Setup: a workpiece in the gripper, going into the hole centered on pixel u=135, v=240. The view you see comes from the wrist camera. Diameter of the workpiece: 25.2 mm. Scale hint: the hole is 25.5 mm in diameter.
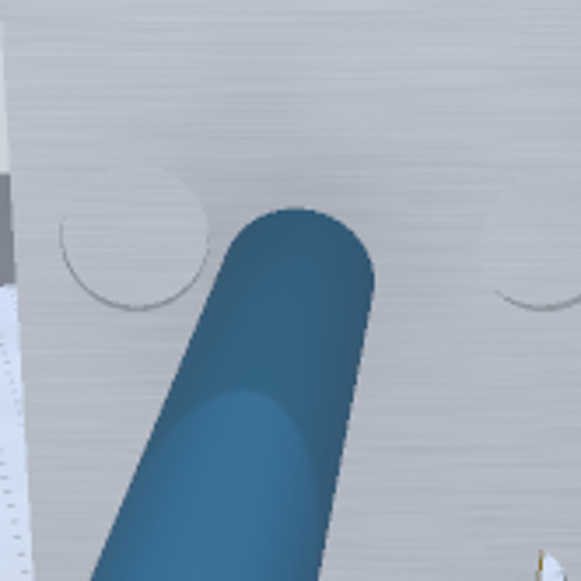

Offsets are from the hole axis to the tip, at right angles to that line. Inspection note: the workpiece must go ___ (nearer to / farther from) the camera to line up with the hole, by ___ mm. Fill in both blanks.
Nearer to, 6 mm
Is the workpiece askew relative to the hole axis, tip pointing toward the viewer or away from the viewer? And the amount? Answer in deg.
7 deg toward
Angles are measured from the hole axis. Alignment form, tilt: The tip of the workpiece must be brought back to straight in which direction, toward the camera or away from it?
The tip must be brought back 7° away from the camera.
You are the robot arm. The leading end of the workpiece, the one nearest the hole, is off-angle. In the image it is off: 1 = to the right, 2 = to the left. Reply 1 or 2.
1
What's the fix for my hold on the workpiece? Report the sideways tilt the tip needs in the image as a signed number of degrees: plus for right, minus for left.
-13°
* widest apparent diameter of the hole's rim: 149 px
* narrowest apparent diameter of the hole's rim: 145 px
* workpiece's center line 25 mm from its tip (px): (277, 347)
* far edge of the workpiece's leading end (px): (304, 334)
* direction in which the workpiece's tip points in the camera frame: [0.20, -0.59, 0.78]
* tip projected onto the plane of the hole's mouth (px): (293, 258)
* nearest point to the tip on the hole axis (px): (133, 257)
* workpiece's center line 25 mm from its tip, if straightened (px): (313, 326)
